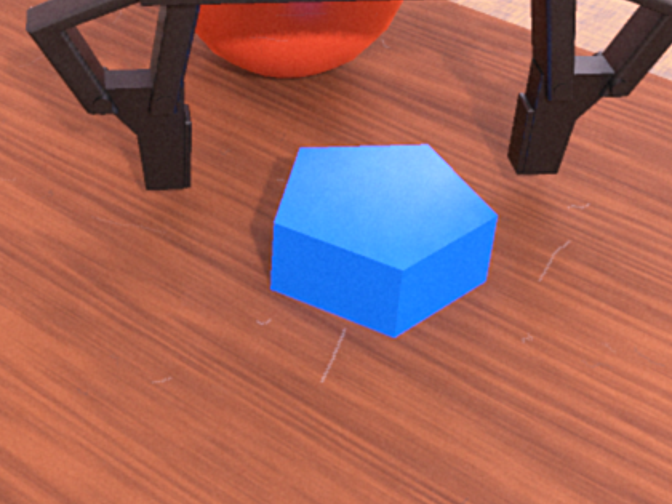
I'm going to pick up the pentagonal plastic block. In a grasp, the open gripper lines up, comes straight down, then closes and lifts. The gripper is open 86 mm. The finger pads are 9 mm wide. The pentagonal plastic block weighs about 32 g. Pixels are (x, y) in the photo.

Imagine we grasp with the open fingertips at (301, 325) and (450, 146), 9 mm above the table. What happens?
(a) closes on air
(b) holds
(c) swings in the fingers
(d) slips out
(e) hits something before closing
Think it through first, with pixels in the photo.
Way in: clear.
The fingers overlap it by 11 mm from their tips.
Width at the pads: 49 mm
Once gripped, the pads press on it head-on.
Weight: about 32 g
Center of mass: (376, 231), 4 mm horizontally from the middle of where it's gripped
The pads can hold that.
Answer: b
